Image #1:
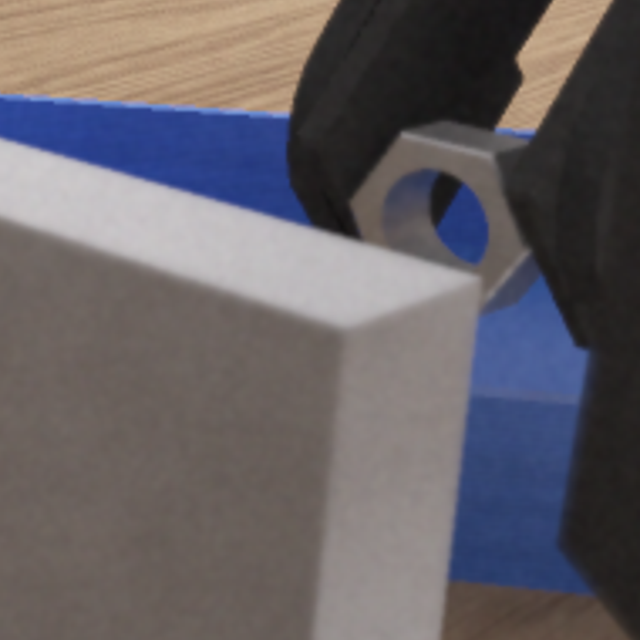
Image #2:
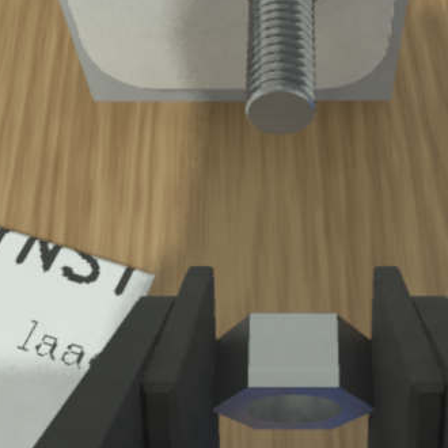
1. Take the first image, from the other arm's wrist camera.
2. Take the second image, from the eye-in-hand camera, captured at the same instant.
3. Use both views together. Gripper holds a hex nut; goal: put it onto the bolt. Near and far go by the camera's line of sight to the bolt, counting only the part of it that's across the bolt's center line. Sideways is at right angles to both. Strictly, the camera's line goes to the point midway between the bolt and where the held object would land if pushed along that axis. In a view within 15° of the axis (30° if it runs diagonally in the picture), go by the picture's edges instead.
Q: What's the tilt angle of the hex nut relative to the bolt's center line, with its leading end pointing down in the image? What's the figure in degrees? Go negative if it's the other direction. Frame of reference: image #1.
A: -1

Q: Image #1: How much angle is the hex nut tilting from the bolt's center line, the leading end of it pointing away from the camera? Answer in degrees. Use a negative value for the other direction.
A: 0

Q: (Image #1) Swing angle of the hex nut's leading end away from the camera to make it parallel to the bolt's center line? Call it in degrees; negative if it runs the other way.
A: 0

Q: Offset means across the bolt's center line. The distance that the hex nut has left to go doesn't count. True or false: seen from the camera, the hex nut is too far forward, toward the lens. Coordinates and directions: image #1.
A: False
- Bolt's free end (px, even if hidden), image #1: (241, 297)
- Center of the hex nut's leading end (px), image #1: (433, 225)
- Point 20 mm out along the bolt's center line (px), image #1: (403, 243)
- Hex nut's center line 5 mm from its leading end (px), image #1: (468, 215)
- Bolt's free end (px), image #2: (280, 113)
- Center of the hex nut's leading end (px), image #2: (293, 338)
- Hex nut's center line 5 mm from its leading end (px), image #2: (293, 390)
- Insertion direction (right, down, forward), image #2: [0.00, -0.88, 0.48]
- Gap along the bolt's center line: 27 mm
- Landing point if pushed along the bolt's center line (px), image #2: (293, 114)
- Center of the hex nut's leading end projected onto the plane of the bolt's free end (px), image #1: (224, 294)
